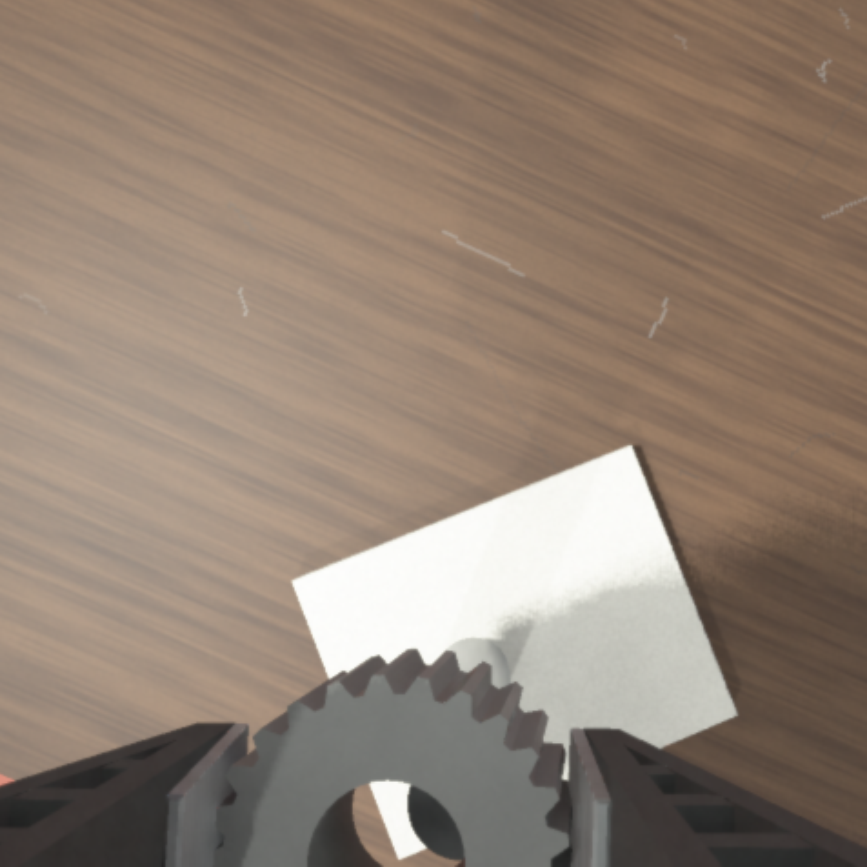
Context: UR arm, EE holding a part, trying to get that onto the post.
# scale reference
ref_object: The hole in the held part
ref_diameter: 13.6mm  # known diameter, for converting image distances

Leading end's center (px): (419, 806)
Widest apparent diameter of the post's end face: 117 px
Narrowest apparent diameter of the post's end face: 113 px
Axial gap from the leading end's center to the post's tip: 4.3 mm
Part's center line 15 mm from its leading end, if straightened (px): (409, 859)
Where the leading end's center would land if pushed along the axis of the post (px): (422, 794)

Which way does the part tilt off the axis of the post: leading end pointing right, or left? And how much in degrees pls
Right, 6°

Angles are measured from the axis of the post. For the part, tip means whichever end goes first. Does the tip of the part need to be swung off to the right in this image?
No.

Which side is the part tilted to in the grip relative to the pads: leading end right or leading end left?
Right

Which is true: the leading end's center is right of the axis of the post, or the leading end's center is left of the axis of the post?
Left

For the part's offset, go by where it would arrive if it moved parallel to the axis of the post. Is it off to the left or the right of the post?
left

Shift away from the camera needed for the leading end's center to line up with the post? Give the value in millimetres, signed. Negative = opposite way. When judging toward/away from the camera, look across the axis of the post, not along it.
0.4

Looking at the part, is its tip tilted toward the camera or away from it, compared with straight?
away
